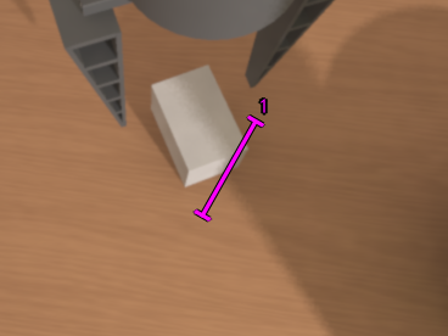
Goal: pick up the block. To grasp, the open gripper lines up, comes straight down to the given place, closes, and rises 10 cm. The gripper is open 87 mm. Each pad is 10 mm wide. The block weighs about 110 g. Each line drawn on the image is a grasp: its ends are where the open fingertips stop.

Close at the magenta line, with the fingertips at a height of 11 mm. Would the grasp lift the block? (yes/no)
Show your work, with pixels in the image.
Open fingertips: (202, 215) and (255, 121)
Way in: clear.
The fingers overlap it by 27 mm from their tips.
They meet a corner or a slope.
That's too steep for friction to hold.
Answer: no
